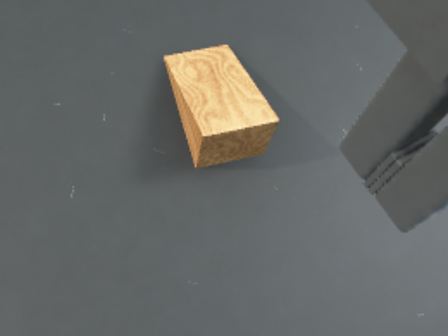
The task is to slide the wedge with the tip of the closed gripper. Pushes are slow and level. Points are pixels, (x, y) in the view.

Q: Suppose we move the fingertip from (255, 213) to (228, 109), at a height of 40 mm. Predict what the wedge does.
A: It slides along with almost no turn.
